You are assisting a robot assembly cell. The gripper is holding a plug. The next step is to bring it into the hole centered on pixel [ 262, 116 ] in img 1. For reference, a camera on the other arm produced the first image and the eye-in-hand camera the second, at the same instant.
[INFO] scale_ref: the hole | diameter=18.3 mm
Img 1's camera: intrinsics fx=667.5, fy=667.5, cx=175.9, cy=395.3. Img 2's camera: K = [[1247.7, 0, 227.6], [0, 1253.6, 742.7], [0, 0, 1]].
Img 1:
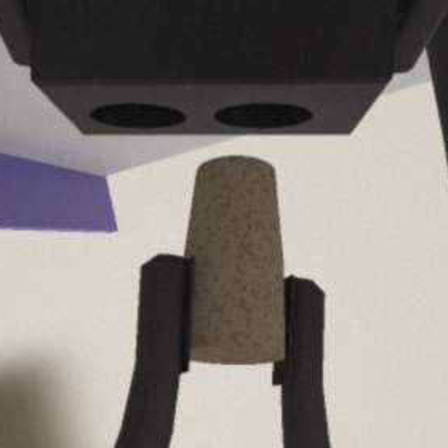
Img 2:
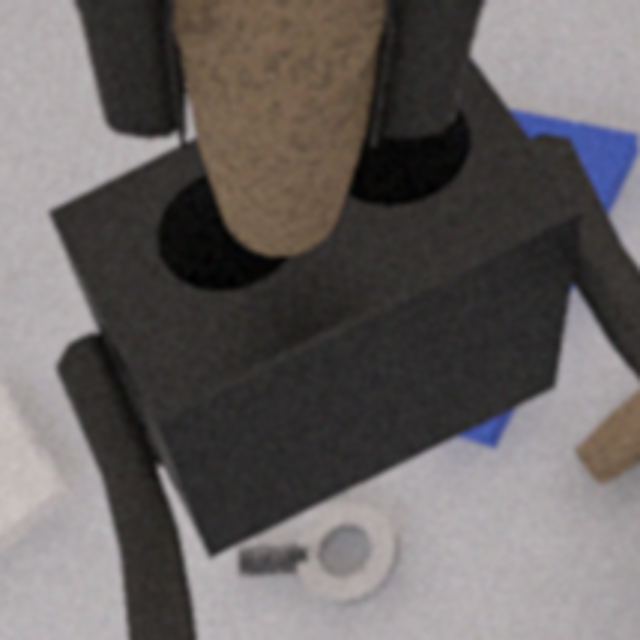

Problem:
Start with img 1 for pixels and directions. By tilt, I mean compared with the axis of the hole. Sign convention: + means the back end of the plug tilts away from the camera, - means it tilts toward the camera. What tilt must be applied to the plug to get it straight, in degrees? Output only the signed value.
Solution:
+14.8
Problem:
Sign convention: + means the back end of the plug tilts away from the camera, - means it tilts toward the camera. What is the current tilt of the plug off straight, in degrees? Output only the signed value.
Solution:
-14.8
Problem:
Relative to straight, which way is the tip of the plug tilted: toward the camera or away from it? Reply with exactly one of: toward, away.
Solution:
away
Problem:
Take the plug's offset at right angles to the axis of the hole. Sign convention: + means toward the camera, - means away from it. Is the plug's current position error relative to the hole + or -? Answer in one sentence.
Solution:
The error is +.
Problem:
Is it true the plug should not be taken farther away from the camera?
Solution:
No
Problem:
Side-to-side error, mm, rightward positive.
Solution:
-4.5 mm
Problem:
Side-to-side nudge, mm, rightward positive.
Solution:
4.5 mm
